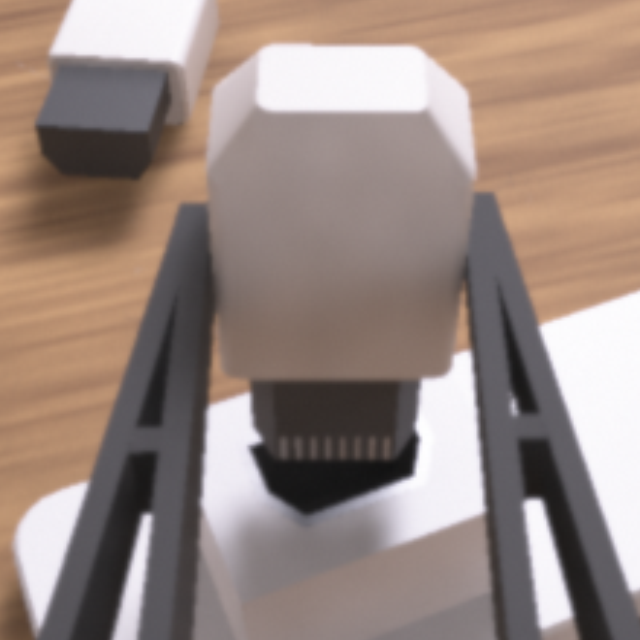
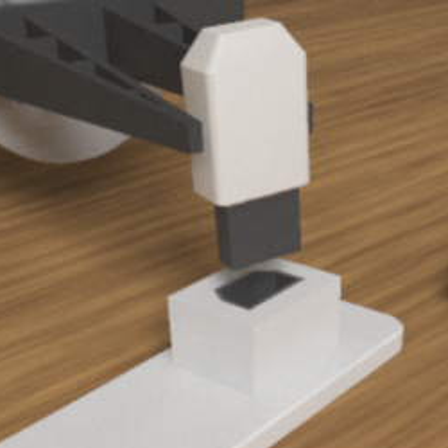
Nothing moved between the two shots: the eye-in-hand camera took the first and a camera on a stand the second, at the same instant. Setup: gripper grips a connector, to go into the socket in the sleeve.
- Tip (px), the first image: x=334, y=419
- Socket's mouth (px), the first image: x=342, y=457
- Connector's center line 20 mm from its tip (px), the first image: x=337, y=296
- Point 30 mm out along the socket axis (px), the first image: x=334, y=275
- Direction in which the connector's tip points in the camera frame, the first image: [-0.04, 0.72, 0.70]
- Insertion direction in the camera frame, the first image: [0.01, 0.72, 0.69]
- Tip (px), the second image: x=255, y=253
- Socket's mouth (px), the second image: x=255, y=286
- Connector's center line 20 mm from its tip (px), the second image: x=250, y=166
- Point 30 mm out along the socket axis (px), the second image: x=252, y=156
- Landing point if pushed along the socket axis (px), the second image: x=256, y=285
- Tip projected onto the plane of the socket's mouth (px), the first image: x=336, y=461

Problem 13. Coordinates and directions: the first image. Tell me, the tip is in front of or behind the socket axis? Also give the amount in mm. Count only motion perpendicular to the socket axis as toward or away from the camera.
0.5 mm in front

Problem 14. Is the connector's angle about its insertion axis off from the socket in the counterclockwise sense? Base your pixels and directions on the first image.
No.

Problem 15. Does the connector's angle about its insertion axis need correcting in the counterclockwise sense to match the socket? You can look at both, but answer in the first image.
Yes.

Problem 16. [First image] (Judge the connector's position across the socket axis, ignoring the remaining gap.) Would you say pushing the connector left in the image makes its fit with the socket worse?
Yes

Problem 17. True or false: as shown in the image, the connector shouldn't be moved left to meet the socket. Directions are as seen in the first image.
True

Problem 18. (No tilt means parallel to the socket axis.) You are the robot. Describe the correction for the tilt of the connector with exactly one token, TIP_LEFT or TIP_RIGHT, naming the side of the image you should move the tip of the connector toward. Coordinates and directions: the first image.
TIP_RIGHT

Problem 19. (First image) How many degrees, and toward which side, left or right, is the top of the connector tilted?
2 degrees, right

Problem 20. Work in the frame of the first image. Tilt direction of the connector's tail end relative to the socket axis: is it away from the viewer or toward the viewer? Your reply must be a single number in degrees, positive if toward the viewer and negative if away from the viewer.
0
